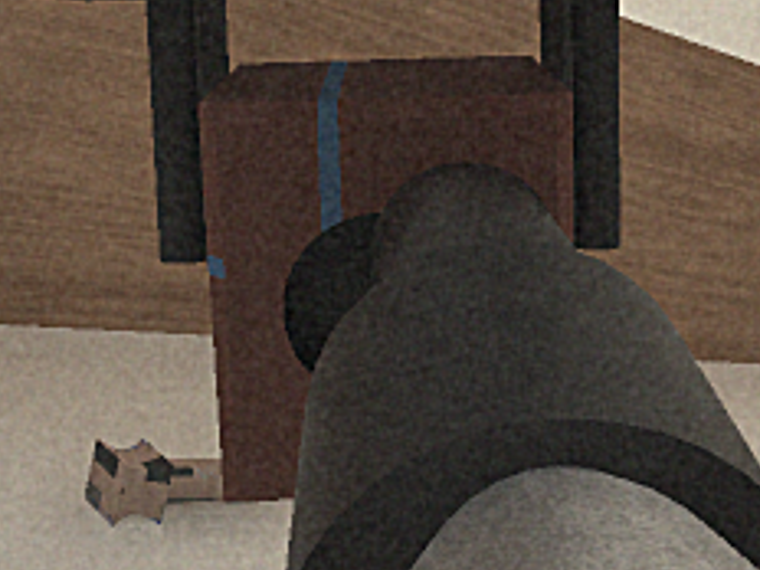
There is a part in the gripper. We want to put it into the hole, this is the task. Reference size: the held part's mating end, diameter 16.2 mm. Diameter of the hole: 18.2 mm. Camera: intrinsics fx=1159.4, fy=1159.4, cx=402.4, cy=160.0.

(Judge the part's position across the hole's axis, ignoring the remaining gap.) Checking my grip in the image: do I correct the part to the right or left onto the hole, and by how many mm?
Left, 7.8 mm
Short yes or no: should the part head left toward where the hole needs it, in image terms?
Yes
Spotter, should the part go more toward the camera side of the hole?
No
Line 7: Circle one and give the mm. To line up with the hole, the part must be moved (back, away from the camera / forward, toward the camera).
Back, away from the camera, 5.8 mm
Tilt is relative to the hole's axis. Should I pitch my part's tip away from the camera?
Yes.
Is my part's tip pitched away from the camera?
No.
